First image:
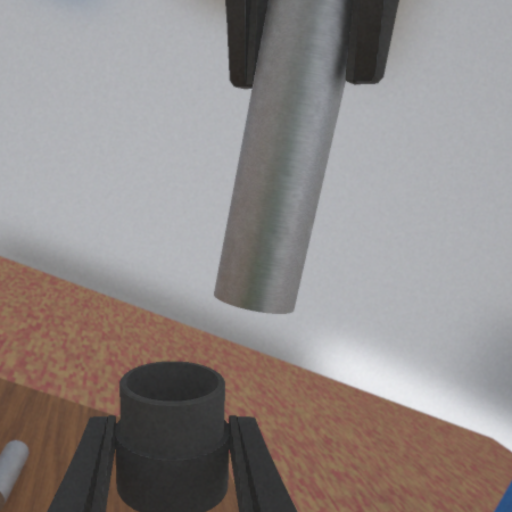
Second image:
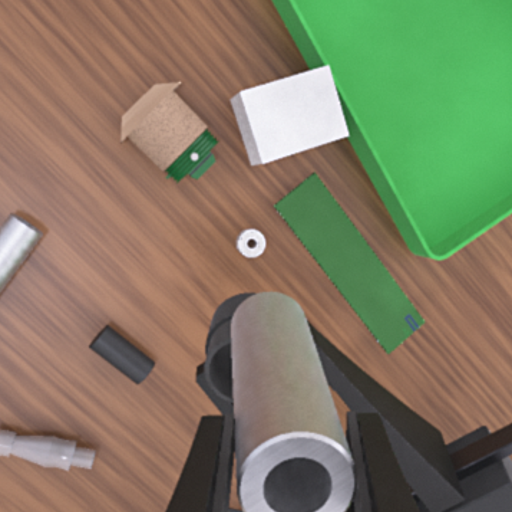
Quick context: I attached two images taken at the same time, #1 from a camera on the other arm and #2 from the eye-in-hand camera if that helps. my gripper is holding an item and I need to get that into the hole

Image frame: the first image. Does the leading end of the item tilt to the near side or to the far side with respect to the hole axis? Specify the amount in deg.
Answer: 2.1° to the near side
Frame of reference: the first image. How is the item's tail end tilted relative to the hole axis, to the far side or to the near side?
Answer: Far side
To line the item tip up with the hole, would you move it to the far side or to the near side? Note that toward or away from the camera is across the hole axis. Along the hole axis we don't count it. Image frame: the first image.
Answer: Near side
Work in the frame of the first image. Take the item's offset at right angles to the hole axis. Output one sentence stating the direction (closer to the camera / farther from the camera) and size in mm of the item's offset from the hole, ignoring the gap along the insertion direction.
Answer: The item is 17.4 mm farther from the camera.
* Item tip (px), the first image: [253, 301]
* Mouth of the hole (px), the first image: [172, 380]
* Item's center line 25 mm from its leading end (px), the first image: [272, 210]
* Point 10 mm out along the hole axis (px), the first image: [172, 342]
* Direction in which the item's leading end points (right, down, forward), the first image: [-0.16, 0.96, 0.24]
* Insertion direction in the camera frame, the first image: [0.00, 0.96, 0.26]
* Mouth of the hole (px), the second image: [244, 371]
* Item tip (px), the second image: [269, 327]
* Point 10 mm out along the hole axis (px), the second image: [241, 388]
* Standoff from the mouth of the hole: 16.3 mm
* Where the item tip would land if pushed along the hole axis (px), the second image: [271, 302]
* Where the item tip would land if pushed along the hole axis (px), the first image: [251, 357]
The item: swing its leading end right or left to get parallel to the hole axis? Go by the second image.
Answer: Right
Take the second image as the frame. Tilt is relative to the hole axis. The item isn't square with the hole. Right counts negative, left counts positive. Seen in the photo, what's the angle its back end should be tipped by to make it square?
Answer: 5.8°
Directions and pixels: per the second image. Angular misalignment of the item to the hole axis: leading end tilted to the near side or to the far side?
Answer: Far side
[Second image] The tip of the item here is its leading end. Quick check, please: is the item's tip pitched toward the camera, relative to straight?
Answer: No
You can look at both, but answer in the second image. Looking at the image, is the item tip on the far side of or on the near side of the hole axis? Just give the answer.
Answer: Near side
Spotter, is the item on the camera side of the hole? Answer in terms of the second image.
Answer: Yes
